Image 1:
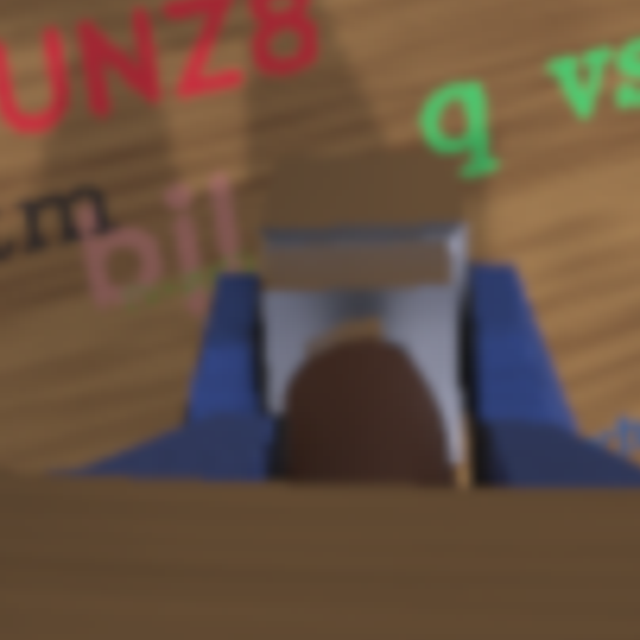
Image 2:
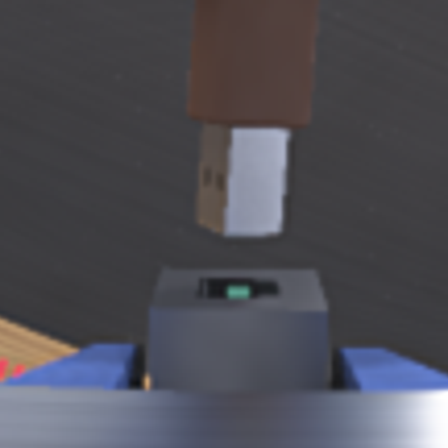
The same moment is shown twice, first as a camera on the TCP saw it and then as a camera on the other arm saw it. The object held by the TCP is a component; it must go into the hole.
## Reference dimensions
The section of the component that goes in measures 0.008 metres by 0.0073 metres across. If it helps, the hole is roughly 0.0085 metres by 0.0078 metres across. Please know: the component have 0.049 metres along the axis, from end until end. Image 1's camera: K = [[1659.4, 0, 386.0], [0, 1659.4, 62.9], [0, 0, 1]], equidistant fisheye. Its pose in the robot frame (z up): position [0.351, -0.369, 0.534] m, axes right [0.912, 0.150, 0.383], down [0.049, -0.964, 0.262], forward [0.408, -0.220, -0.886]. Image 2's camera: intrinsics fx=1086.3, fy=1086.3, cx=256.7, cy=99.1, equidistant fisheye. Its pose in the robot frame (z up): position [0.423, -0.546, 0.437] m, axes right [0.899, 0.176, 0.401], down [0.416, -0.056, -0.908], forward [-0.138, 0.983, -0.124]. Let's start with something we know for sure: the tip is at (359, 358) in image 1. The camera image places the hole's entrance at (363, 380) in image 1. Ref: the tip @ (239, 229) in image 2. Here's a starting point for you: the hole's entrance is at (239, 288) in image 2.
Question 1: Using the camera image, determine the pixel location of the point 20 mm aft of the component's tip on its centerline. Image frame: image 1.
(368, 455)
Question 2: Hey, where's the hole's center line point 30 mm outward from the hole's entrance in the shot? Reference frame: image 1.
(355, 532)
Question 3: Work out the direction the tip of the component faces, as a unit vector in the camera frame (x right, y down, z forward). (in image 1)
[-0.05, -0.22, 0.97]
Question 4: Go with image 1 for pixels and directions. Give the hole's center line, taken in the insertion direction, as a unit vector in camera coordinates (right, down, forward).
[0.01, -0.22, 0.98]
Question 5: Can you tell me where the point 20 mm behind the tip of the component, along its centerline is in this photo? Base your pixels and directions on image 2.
(252, 51)
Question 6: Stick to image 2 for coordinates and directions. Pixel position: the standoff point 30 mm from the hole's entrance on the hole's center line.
(242, 10)
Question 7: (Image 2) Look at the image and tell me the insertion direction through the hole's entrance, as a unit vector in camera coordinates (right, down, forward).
[-0.02, 1.00, 0.06]
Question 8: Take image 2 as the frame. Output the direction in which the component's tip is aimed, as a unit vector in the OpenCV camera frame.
[-0.07, 1.00, 0.06]
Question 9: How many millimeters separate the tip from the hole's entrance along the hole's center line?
6 mm
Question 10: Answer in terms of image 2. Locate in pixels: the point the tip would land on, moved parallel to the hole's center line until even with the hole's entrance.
(239, 278)
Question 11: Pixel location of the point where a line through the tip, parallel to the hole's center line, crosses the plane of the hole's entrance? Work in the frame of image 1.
(361, 335)
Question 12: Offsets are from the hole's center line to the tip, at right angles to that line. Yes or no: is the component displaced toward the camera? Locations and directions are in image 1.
Yes
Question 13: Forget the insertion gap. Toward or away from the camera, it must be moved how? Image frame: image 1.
Away from the camera
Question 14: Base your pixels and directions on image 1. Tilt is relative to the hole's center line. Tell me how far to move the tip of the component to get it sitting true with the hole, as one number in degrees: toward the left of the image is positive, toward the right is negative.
-3°
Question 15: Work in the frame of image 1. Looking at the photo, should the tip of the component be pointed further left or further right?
It should be pointed further right.
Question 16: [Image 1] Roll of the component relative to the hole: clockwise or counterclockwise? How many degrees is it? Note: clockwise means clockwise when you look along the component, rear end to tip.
counterclockwise, 25 deg
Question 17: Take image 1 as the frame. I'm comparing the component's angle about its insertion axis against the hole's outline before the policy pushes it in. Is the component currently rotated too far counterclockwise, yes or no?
Yes.
